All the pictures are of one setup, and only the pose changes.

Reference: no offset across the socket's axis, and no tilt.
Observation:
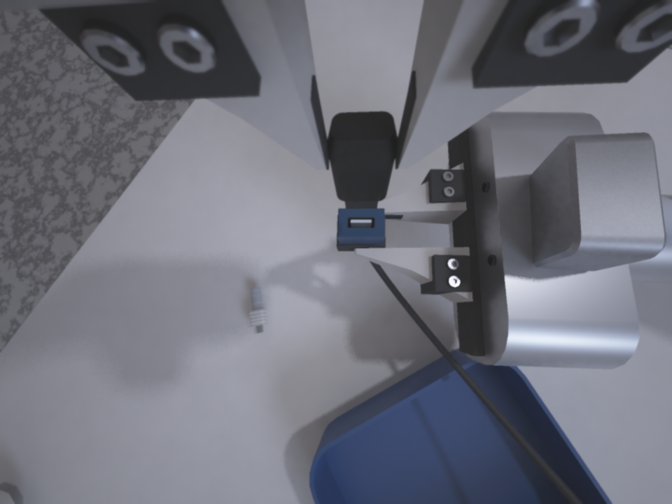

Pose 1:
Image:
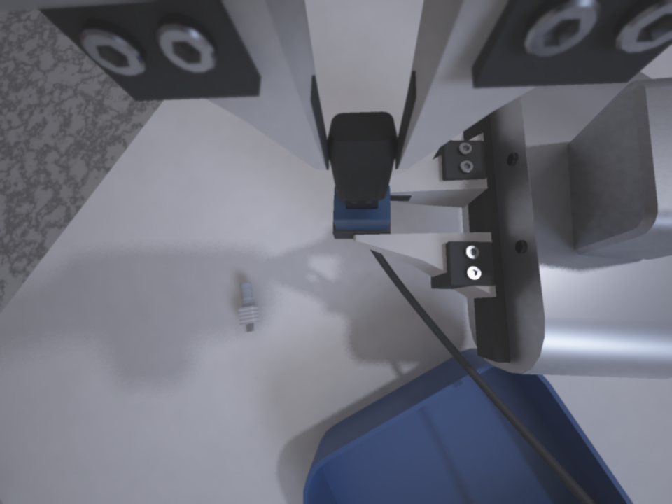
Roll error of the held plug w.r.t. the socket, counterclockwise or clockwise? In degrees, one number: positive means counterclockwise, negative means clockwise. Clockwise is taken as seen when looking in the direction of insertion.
0
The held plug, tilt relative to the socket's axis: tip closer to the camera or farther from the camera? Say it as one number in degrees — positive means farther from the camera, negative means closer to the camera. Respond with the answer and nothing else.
0
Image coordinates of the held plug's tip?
(361, 202)
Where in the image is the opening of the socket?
(361, 202)
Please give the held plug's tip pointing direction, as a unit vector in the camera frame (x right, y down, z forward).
[0.09, 0.19, 0.98]
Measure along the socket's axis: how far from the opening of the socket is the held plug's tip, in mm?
1.1 mm

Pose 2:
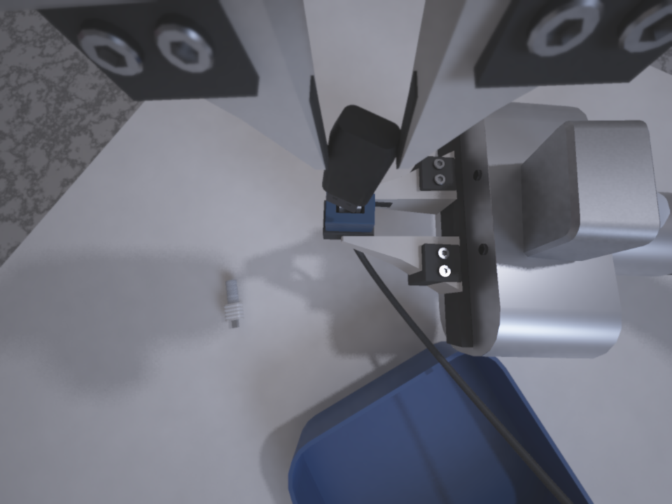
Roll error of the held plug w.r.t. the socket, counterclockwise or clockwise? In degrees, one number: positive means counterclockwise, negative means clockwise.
-21
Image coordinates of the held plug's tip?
(342, 201)
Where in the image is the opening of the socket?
(350, 207)
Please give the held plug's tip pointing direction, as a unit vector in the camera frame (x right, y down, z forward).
[-0.11, 0.19, 0.98]
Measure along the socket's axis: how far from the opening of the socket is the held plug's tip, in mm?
15.2 mm

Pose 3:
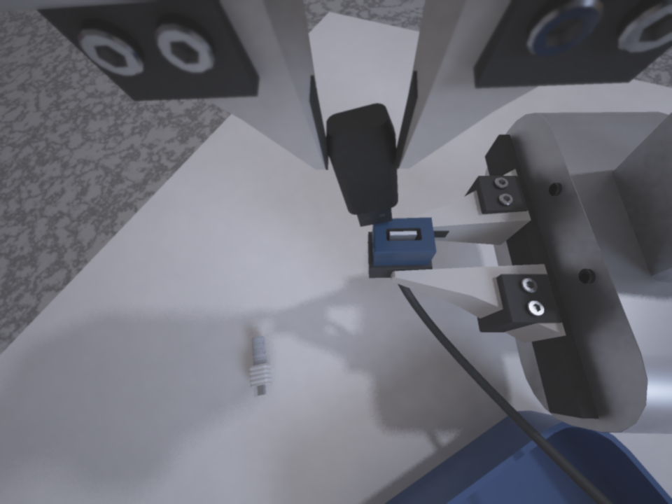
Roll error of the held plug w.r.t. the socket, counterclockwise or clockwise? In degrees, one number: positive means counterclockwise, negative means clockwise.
6
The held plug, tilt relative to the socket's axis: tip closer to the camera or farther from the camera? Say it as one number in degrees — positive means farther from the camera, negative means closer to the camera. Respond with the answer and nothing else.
2
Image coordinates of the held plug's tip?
(375, 219)
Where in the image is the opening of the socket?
(403, 234)
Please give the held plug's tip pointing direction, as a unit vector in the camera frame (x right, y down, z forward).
[0.22, 0.39, 0.90]
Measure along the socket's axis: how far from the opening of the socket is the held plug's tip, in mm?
1.0 mm

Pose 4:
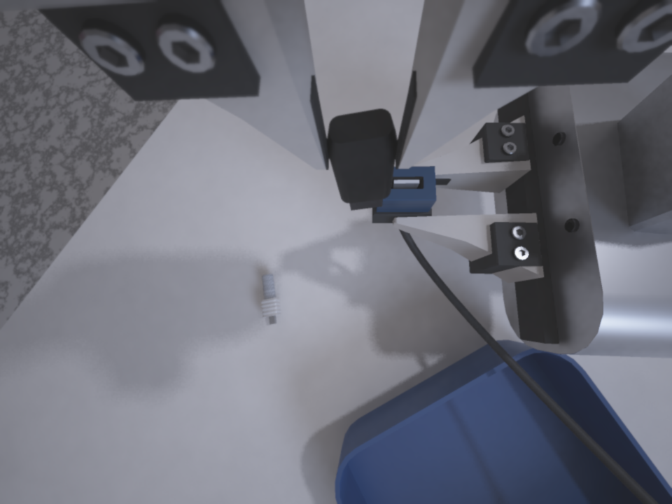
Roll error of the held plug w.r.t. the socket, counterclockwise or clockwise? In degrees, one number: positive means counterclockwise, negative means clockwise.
7
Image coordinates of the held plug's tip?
(365, 203)
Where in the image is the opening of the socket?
(406, 182)
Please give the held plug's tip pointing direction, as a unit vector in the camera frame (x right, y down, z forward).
[0.13, 0.21, 0.97]
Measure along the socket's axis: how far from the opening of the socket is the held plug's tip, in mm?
0.4 mm

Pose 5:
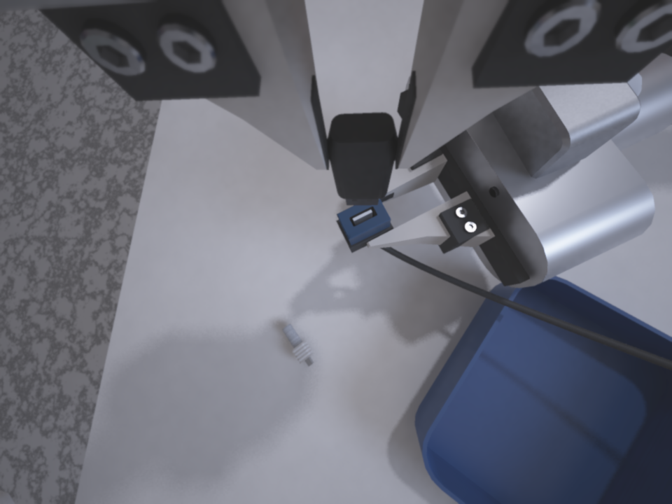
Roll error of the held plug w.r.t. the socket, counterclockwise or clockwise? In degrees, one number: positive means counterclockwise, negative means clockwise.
-27
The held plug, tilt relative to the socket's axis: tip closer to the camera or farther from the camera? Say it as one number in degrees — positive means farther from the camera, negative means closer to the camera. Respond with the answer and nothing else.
1
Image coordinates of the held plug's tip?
(362, 199)
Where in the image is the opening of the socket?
(363, 216)
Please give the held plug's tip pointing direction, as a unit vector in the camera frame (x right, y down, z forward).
[0.09, 0.17, 0.98]
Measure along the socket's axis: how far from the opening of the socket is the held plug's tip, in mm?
25.3 mm

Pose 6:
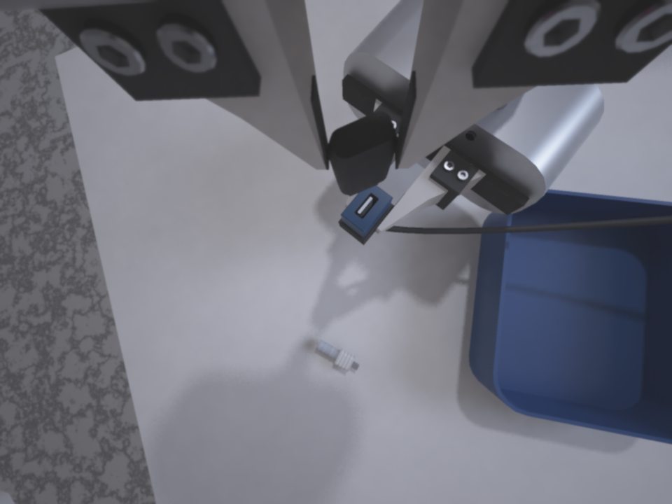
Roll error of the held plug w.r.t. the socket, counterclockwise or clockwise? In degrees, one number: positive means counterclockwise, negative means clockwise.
-29
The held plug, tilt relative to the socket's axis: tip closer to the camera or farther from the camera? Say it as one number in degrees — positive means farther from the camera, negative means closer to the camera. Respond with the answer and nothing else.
7
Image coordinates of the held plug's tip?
(361, 185)
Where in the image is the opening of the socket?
(366, 205)
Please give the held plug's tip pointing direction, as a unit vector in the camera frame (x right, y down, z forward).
[0.09, 0.01, 1.00]
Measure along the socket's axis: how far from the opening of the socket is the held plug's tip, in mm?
25.4 mm

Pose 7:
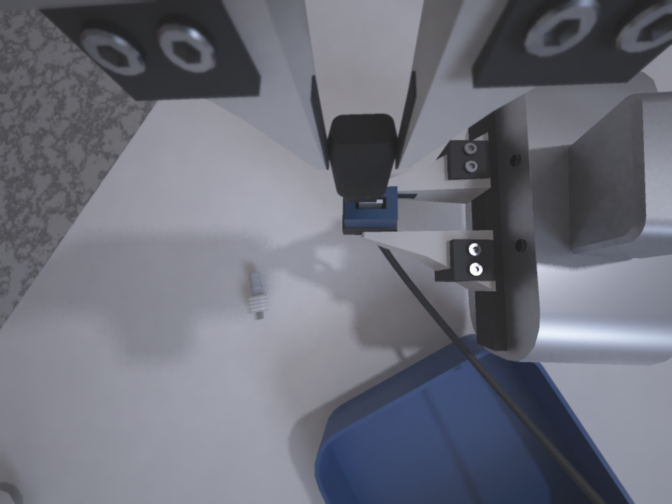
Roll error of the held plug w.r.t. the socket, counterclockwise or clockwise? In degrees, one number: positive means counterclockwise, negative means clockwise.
0
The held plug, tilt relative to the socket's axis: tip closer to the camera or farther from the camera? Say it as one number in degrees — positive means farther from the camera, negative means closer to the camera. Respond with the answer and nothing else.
0
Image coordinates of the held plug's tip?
(360, 197)
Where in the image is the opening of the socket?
(370, 202)
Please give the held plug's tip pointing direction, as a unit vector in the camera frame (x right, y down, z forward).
[0.08, 0.14, 0.99]
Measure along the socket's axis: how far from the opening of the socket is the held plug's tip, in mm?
7.0 mm
